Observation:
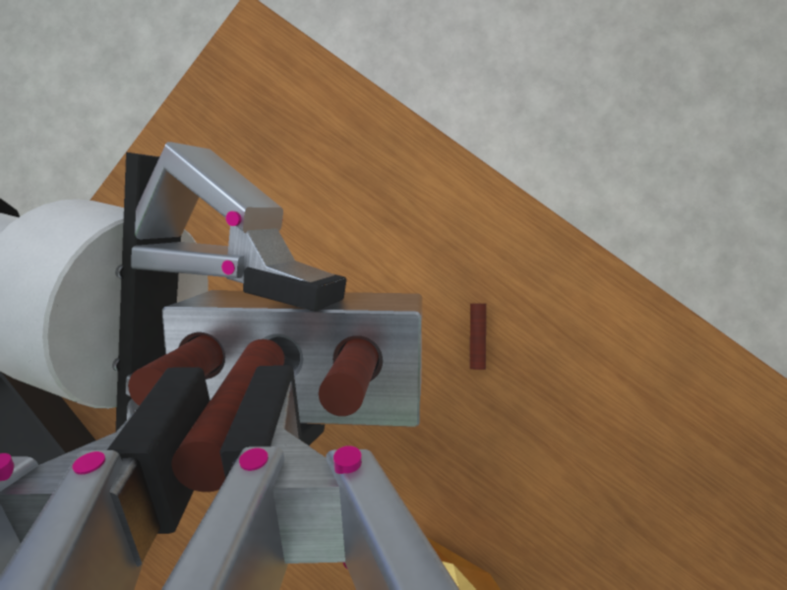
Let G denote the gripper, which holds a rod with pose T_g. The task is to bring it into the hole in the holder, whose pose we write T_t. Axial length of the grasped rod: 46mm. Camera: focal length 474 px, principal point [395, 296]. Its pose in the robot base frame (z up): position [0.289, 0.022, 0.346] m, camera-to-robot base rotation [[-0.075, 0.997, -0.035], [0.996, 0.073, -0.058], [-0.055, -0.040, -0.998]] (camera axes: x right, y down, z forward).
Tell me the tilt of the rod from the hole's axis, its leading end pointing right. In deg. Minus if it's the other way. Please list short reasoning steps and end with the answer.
Leading end at [264, 357]
30 mm back along its center line: [230, 418]
If it were straight, that would be at [216, 399]
The difference has a component of 11.7 px right
At about 4.47 px/mm, that's 11.7 / 4.47 = 2.6 mm
Its tail end leans asin(2.6 / 30) = 5° that way, so its leading end points left
Answer: -5
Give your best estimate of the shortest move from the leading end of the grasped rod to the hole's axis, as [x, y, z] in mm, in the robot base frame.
[4.4, -0.2, -1.0]
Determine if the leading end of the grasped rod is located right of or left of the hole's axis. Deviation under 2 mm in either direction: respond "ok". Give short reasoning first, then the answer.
Leading end at [264, 357], hole at [278, 358]
Gap along the axis ≈ 13.8 mm
Pushed straight in, it lands at [279, 344]
Its miss has a component of 1.4 px right
Scale that way ≈ 3.18 px/mm
Offset = 1.4 / 3.18 = 0.4 mm
Answer: ok
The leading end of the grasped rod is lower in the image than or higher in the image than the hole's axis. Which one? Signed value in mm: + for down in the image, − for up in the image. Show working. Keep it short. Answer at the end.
Leading end at [264, 357], hole at [278, 358]
Gap along the axis ≈ 13.8 mm
Pushed straight in, it lands at [279, 344]
Its miss has a component of 14.0 px up in the image
Scale that way ≈ 3.13 px/mm
Offset = 14.0 / 3.13 = 4.5 mm
Answer: -4.5
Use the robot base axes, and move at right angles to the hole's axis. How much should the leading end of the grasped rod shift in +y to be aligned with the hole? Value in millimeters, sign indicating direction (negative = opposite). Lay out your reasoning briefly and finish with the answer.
Move right ≈ -0.4 mm, along [-0.06, 1.00, 0.01]
Move down in the image ≈ 4.5 mm, along [0.97, 0.06, -0.22]
y: -0.4 × 1.0 + 4.5 × 0.06 = -0.1 mm
Answer: -0.1
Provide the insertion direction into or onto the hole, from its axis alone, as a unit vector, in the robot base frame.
[-0.22, 0.00, -0.98]
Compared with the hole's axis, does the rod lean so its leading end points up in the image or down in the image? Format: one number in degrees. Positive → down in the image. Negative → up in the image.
-8
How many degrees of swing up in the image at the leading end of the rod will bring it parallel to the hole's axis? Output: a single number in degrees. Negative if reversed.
-8
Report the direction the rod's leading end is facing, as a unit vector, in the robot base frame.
[-0.35, -0.10, -0.93]
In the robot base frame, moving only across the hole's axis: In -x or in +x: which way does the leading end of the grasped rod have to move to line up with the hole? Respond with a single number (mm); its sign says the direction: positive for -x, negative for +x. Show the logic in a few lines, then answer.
Move right ≈ -0.4 mm, along [-0.06, 1.00, 0.01]
Move down in the image ≈ 4.5 mm, along [0.97, 0.06, -0.22]
x: -0.4 × -0.06 + 4.5 × 0.97 = 4.4 mm
Answer: -4.4
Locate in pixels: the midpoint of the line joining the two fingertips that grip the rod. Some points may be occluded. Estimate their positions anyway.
[236, 403]
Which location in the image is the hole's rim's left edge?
[258, 357]
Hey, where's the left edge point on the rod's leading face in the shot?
[243, 358]
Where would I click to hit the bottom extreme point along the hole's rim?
[279, 377]
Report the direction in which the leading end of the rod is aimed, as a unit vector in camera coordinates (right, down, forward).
[-0.02, -0.32, 0.95]
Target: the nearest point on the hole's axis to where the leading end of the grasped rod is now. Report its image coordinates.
[263, 373]
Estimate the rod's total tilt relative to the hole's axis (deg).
10°
